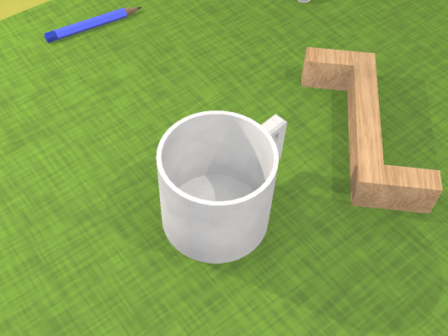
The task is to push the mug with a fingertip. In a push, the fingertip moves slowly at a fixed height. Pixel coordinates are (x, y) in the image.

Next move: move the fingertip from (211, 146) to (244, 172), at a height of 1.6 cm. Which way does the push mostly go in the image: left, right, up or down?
right

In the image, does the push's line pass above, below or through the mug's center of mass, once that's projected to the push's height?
Above it

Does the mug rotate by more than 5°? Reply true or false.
true
